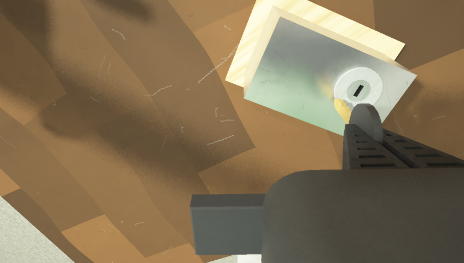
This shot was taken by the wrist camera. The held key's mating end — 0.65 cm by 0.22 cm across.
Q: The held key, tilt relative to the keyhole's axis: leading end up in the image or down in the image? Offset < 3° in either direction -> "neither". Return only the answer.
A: neither
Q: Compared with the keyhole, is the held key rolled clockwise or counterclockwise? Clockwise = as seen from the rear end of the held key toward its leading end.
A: counterclockwise
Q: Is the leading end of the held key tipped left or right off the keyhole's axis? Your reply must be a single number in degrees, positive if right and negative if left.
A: -2
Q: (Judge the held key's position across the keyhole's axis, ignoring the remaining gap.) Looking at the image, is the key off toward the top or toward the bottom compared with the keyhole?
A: It's off toward the bottom of the image.
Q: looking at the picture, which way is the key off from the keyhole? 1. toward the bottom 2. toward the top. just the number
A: 1
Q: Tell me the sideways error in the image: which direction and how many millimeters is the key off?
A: Left, 10.9 mm
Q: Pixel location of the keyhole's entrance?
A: (358, 90)
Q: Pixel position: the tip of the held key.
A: (336, 100)
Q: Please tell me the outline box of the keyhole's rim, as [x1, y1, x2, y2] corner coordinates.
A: [353, 84, 364, 97]
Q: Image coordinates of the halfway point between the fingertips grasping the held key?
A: (357, 129)
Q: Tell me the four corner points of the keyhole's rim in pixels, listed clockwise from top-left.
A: (360, 84), (364, 86), (356, 97), (353, 95)
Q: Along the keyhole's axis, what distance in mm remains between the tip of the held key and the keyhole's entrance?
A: 0.2 mm
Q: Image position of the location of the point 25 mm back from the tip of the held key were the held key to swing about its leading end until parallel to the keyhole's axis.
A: (350, 121)
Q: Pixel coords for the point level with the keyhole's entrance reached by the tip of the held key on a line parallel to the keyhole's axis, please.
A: (336, 100)
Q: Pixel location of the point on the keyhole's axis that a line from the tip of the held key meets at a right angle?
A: (358, 91)
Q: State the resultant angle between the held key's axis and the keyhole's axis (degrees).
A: 2°
